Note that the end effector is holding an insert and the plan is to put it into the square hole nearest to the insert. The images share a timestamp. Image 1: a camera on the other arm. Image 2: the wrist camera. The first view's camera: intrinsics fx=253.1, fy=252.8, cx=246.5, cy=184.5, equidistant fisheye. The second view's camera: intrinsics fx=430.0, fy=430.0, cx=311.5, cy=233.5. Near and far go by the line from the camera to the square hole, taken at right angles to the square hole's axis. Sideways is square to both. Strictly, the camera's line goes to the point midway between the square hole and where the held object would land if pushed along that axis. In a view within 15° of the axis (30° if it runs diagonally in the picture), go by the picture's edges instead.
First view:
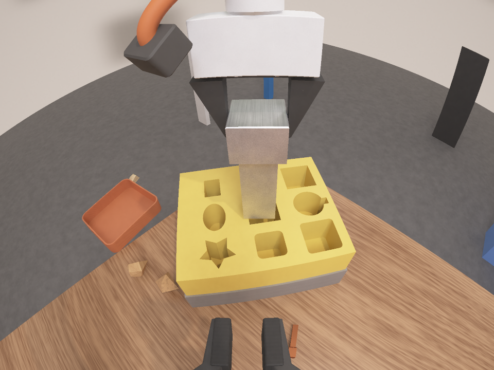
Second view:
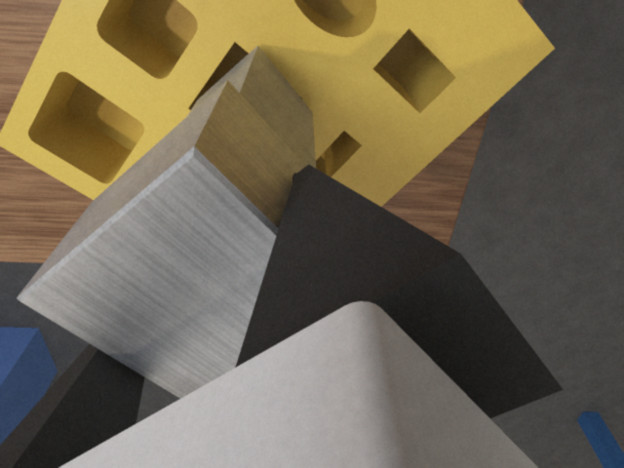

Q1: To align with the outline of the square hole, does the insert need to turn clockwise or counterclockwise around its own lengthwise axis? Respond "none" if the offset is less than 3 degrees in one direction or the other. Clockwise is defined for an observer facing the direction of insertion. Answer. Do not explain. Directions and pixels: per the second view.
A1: Counterclockwise

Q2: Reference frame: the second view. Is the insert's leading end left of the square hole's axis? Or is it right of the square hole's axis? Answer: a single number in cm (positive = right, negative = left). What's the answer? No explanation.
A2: +0.52

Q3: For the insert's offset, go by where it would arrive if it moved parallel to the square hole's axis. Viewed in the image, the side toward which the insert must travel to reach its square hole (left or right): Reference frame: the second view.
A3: Left

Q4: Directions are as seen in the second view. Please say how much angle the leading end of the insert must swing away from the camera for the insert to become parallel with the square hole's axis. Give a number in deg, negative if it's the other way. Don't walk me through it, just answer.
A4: 0

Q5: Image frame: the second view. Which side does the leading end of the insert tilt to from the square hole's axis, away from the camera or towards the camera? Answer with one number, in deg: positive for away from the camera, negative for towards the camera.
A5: 0
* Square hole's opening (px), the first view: (262, 210)
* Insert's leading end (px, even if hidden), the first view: (259, 207)
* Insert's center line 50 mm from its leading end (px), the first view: (259, 180)
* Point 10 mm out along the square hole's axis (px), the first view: (262, 205)
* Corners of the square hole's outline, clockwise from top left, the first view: (245, 200), (274, 196), (280, 219), (249, 224)
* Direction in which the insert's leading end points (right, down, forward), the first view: [0.05, 0.70, 0.71]
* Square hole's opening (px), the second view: (245, 103)
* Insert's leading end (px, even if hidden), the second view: (255, 105)
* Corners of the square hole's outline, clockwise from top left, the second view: (234, 41), (302, 98), (254, 156), (188, 108)
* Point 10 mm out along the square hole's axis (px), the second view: (243, 110)
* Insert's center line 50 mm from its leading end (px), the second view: (245, 145)
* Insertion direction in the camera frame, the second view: [-0.02, -0.58, 0.82]
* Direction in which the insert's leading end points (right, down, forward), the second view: [-0.02, -0.57, 0.82]
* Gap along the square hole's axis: 0.17 cm
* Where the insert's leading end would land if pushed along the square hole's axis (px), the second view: (256, 104)
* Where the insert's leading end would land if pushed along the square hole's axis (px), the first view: (259, 208)

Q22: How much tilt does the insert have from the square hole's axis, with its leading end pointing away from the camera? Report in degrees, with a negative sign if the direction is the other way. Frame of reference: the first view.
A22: 0

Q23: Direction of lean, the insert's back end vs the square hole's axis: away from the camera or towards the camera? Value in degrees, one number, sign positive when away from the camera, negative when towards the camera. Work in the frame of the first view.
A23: 0
